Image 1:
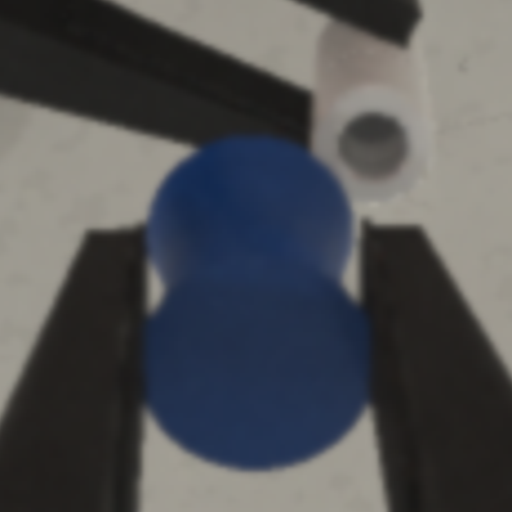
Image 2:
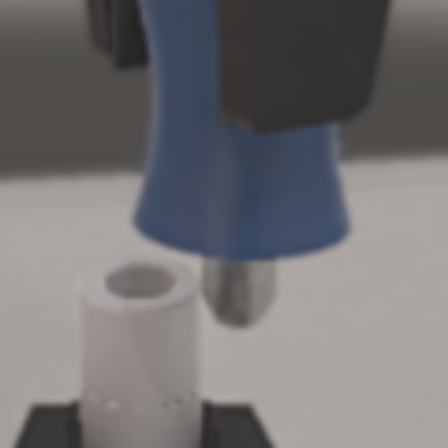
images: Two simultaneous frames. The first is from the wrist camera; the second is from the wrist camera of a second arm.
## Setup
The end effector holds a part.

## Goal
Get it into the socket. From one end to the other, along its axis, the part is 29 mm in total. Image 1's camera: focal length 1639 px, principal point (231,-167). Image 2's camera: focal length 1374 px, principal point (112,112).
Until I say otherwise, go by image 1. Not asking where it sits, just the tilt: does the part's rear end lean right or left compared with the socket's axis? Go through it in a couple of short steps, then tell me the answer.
Tip at (248,184)
20 mm back along its center line: (254,302)
If it were straight, that would be at (234,289)
The difference has a component of 19.6 px right
At about 12.53 px/mm, that's 19.6 / 12.53 = 1.6 mm
Its rear end leans asin(1.6 / 20) = 5° that way, so its tip points left
=> right

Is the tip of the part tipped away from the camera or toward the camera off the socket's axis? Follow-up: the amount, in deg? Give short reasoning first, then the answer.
If it were straight, the part would be seen about 24° from end-on
It's seen about 27° from end-on
Its rear end leans 27 - 24 = 3° away from the camera, so its tip points toward the camera
=> 3° toward

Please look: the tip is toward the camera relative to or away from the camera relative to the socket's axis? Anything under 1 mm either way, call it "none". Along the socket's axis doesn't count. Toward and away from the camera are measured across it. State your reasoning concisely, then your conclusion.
Image 1: tip at (248,184), socket at (373,146)
Image 2: tip at (238,318), socket at (139,280)
Let g be the gap along the axis, d the offset away from image 1's camera, and s the offset to the right in image 1
s ≈ -11.3 mm
In image 1 it looks 2.9 mm out along the axis: 0.38 g + 0.92 d + 0.09 s = 2.9
In image 2 it looks -3.2 mm out along the axis: 0.88 g + 0.2 d + 0.43 s = -3.2
Solving: g = 1.0 mm, d = 3.8 mm
=> away
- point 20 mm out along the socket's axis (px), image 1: (378,246)
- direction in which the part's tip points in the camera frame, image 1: [-0.01, -0.26, 0.96]
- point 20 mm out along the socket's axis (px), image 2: (137,70)
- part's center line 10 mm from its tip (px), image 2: (241,205)
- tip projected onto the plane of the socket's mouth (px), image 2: (237,328)
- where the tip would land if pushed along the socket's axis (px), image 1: (248,180)

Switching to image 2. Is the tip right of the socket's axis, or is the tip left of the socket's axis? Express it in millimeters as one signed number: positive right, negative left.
8.6

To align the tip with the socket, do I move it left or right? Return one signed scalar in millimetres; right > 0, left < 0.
-8.6
